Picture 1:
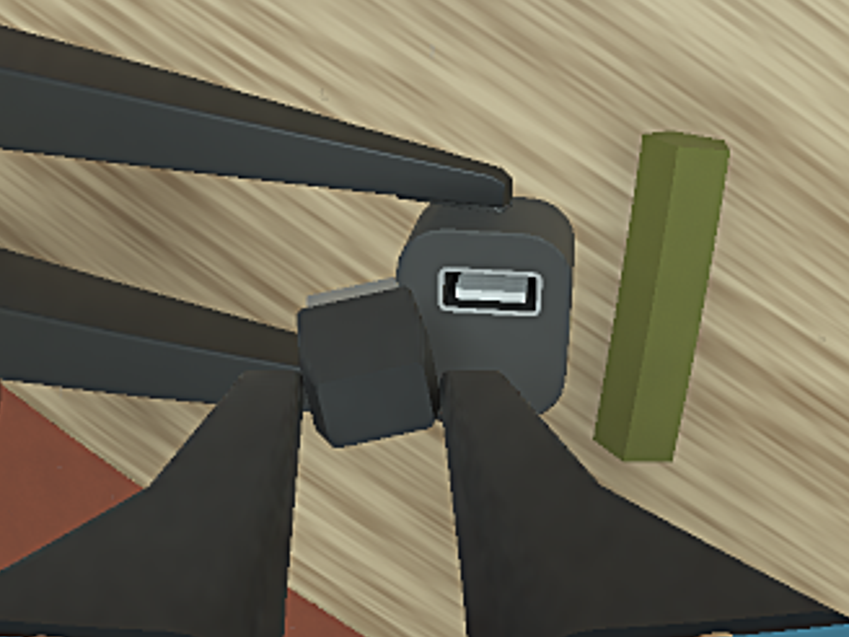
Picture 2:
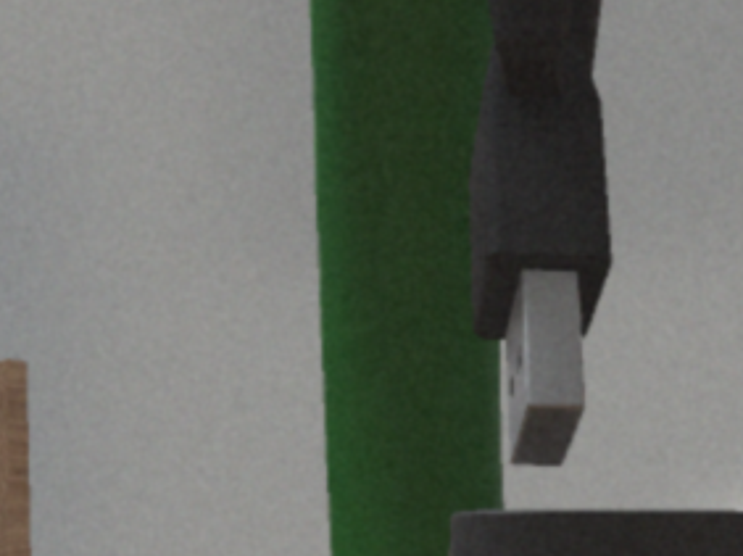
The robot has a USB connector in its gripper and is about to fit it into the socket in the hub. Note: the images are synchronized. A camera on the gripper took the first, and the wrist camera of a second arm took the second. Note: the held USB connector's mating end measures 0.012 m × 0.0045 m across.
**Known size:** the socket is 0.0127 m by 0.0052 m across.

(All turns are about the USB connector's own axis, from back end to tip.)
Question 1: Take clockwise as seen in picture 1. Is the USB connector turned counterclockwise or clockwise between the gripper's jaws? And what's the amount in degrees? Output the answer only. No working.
Counterclockwise, 12°

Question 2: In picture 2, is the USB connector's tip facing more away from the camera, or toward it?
Toward

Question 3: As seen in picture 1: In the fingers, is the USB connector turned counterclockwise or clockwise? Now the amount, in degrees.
Counterclockwise, 12°

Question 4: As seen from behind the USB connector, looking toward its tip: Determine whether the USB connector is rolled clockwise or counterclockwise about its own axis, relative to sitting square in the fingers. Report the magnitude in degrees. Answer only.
Counterclockwise, 12°
